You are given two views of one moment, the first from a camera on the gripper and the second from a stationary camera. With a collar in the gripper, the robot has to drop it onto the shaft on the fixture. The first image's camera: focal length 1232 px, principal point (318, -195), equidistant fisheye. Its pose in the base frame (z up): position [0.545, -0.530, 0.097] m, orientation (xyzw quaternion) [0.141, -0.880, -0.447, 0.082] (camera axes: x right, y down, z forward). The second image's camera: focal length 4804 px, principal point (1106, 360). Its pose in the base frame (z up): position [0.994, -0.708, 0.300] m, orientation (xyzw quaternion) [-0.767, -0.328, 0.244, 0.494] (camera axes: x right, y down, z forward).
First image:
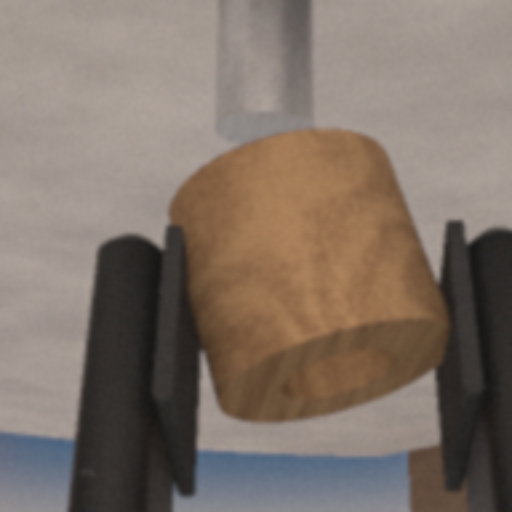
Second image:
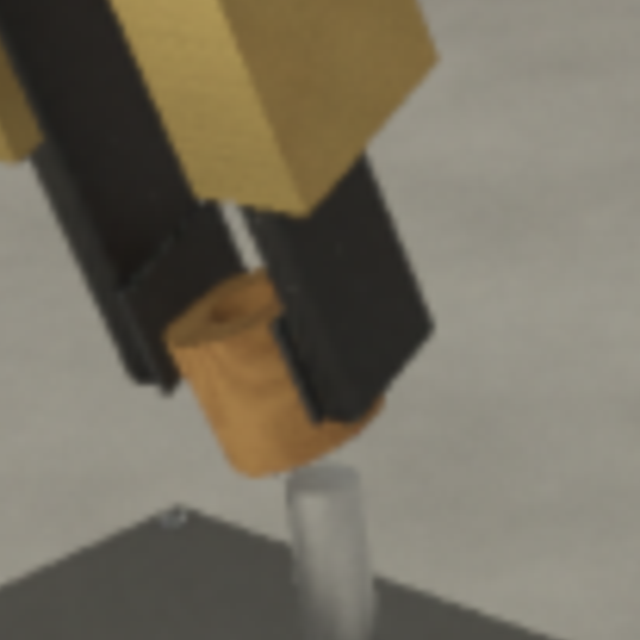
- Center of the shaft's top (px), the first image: (264, 129)
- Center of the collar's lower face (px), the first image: (279, 190)
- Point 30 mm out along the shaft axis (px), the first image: (266, 447)
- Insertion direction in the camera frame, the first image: [-0.02, -0.81, 0.59]
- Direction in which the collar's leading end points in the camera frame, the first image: [-0.28, -0.66, 0.70]
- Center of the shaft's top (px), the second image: (322, 478)
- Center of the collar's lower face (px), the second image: (309, 432)
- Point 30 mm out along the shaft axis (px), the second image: (294, 256)
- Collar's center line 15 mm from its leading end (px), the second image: (257, 330)
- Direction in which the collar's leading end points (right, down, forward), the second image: [0.36, 0.85, 0.39]
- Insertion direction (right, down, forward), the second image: [0.05, 0.92, 0.39]
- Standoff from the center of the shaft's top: 6.0 mm
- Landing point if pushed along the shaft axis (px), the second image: (315, 476)
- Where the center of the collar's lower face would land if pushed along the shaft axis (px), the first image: (279, 130)

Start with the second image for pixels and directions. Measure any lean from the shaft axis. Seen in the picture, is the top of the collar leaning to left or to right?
left

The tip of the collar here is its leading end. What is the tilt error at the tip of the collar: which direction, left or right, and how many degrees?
Right, 18°

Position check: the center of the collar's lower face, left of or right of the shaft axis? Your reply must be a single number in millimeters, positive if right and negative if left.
-0.8

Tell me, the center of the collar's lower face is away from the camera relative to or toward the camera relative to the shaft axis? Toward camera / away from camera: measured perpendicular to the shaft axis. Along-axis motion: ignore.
Away

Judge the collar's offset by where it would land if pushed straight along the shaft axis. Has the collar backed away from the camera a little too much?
Yes
